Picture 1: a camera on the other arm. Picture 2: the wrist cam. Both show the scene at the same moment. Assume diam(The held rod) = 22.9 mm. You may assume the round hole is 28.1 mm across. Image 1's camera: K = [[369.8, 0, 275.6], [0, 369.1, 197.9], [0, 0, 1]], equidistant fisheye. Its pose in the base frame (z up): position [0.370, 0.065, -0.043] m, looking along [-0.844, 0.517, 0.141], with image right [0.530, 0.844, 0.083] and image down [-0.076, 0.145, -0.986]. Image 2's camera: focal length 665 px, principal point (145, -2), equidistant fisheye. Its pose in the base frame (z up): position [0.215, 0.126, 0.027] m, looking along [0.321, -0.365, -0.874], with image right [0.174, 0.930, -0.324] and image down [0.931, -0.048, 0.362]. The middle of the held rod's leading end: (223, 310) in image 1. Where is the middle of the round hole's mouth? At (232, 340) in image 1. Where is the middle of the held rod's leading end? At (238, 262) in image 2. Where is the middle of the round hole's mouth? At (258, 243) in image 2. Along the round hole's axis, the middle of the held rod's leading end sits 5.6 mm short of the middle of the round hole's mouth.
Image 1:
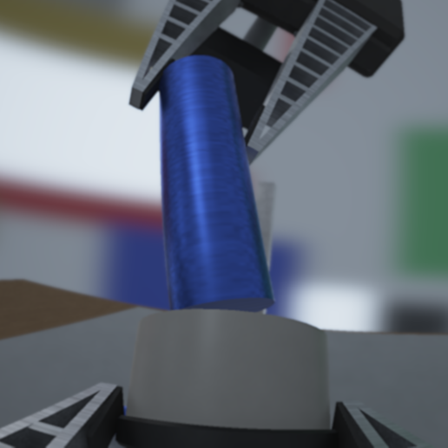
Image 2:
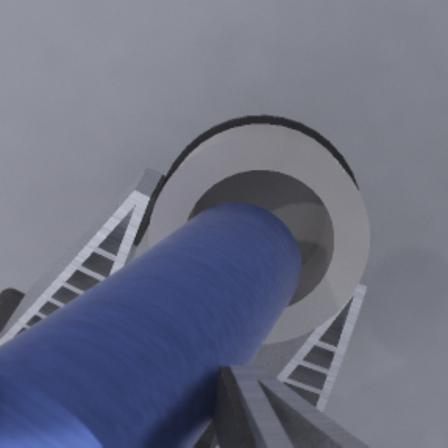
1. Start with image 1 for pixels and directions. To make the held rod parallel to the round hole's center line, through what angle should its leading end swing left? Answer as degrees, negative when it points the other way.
13
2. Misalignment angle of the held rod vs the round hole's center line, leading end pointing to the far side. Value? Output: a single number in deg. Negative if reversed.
8
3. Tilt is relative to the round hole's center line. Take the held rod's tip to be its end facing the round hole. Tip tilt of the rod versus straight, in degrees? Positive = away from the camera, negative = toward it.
+8°
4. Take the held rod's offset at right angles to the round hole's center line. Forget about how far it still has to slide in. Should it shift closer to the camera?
No
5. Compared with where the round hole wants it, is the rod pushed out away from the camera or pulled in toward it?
Pulled in
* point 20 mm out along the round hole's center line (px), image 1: (238, 260)
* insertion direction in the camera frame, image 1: [-0.02, 0.80, -0.60]
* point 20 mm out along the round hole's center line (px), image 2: (258, 277)
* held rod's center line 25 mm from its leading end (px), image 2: (186, 316)
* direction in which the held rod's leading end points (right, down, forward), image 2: [0.42, 0.04, 0.91]
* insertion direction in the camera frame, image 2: [0.17, 0.10, 0.98]
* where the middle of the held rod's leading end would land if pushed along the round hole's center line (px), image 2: (239, 254)
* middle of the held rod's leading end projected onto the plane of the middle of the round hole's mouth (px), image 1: (221, 335)
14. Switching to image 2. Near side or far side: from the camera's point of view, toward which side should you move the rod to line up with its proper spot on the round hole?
Near side
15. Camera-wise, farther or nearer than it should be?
Farther
